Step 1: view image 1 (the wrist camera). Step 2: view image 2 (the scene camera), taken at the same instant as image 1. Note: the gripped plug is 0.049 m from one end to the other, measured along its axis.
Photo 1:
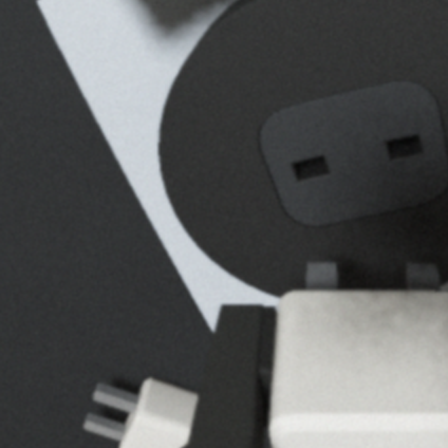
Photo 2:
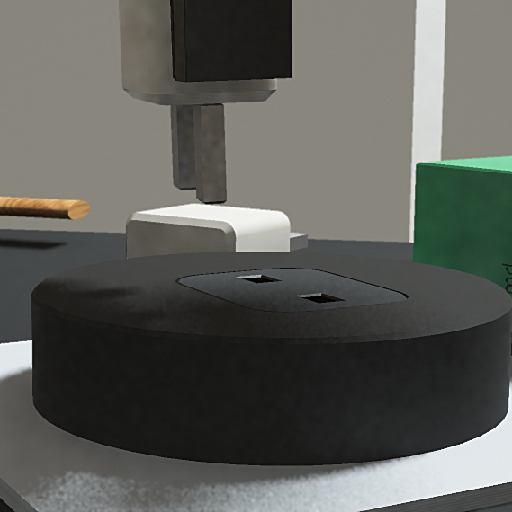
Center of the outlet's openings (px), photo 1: (357, 158)
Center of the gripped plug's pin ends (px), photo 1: (371, 268)
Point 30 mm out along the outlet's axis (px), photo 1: (364, 232)
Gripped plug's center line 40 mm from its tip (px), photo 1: (384, 418)
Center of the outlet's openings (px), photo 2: (288, 288)
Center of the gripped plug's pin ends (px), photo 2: (198, 194)
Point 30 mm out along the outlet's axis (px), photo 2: (290, 127)
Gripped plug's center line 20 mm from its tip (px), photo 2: (194, 83)
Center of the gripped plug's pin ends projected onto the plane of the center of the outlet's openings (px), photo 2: (198, 294)
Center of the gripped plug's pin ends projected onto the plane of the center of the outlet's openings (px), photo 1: (366, 222)
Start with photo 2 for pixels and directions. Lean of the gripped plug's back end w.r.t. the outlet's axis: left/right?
Left
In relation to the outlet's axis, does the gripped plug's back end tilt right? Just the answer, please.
No
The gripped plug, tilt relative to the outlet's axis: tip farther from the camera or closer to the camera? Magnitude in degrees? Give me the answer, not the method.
Farther, 1 degree
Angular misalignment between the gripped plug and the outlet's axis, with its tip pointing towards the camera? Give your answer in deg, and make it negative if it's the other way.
-1
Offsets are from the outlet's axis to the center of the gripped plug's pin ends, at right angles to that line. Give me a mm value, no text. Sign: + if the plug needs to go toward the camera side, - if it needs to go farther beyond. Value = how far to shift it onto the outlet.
-7
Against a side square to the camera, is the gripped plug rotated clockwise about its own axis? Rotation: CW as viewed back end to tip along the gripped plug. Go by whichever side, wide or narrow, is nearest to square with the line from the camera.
No
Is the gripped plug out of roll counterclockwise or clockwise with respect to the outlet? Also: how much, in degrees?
Clockwise, 16 degrees
